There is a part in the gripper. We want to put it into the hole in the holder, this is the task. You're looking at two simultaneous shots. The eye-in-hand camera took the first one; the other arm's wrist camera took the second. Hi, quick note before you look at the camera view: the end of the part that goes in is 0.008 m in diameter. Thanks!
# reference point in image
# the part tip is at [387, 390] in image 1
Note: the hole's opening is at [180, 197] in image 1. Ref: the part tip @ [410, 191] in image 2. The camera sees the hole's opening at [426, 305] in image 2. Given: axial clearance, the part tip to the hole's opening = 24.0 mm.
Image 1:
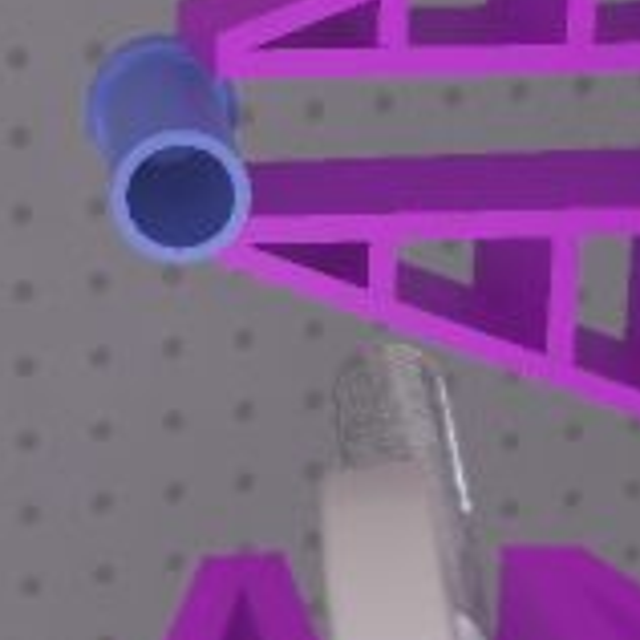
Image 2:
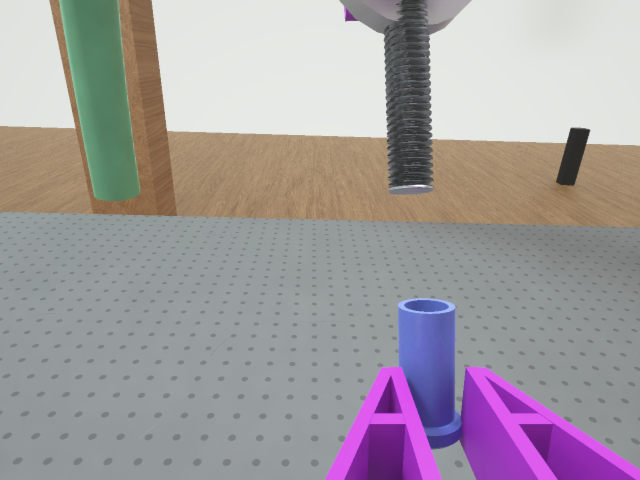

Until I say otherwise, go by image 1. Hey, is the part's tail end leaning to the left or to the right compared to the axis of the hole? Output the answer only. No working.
Left
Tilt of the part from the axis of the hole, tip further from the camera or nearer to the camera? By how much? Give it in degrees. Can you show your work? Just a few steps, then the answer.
If it were straight, the part would be seen about 28° from end-on
It's seen about 25° from end-on
Its tail end leans 28 - 25 = 3° nearer to the camera, so its tip points further from the camera
=> Further, 3°
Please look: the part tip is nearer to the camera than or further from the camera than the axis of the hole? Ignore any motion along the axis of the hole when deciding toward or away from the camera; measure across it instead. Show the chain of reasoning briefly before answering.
Image 1: tip at [387, 390], hole at [180, 197]
Image 2: tip at [410, 191], hole at [426, 305]
Let g be the gap along the axis, d the offset away from image 1's camera, and s the offset to the right in image 1
s ≈ 10.3 mm
In image 1 it looks 16.2 mm out along the axis: 0.34 g + 0.94 d - 0.1 s = 16.2
In image 2 it looks 19.4 mm out along the axis: 0.96 g - 0.15 d - 0.23 s = 19.4
Solving: g = 24.2 mm, d = 9.6 mm
=> Further
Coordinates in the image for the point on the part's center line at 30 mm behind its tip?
[415, 632]
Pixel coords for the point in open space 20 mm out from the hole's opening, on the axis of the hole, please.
[200, 289]
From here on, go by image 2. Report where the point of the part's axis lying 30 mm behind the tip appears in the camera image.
[406, 20]
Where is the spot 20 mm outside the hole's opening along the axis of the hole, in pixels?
[425, 210]
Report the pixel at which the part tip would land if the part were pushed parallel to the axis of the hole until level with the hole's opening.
[411, 326]
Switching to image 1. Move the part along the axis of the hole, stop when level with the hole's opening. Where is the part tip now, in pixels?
[332, 263]
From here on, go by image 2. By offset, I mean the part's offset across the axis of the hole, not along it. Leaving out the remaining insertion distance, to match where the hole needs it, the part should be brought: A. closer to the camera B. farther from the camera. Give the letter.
B
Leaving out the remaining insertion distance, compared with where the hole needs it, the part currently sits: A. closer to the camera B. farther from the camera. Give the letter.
A
